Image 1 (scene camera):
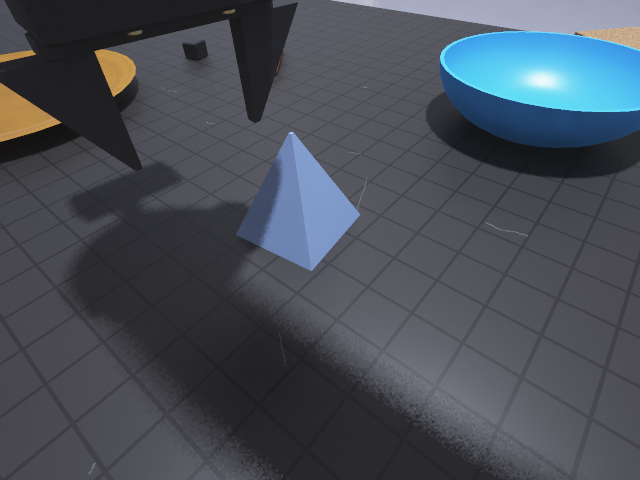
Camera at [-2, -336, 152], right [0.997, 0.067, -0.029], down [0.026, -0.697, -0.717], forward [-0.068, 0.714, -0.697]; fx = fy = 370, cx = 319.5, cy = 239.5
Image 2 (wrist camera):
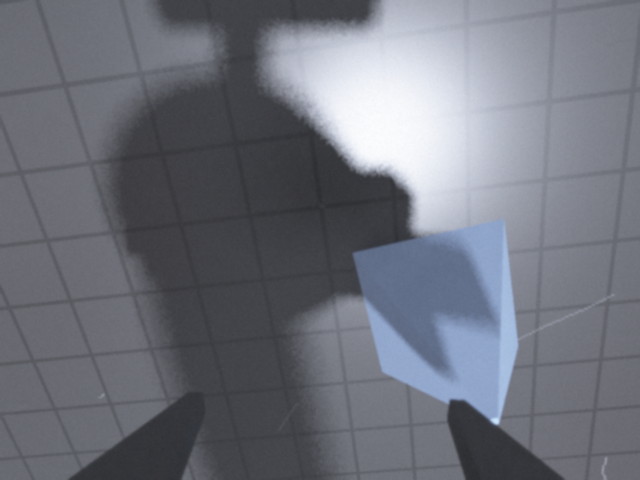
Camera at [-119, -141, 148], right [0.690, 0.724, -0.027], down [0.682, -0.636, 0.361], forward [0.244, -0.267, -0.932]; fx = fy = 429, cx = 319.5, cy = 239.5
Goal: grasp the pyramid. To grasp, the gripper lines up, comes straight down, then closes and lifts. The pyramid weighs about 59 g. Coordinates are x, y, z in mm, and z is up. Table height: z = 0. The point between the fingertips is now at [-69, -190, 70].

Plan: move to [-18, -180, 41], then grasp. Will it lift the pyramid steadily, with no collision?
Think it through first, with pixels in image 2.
Open fingertips: [372, 414] and [551, 419]
Their height above the table: 41 mm
Way in: clear.
Between the pads: nothing. They close 3 mm to the side of it.
Answer: No.

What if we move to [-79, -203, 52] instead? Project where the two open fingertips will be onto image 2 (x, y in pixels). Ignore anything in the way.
[161, 357] and [368, 363]

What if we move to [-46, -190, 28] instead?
[290, 353] and [459, 357]

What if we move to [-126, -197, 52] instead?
[27, 225] and [258, 230]

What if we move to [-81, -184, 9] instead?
[236, 250] and [396, 253]

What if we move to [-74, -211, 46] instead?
[165, 372] and [357, 377]

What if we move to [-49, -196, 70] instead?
[246, 460] and [475, 467]

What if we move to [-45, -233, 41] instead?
[198, 451] and [367, 456]
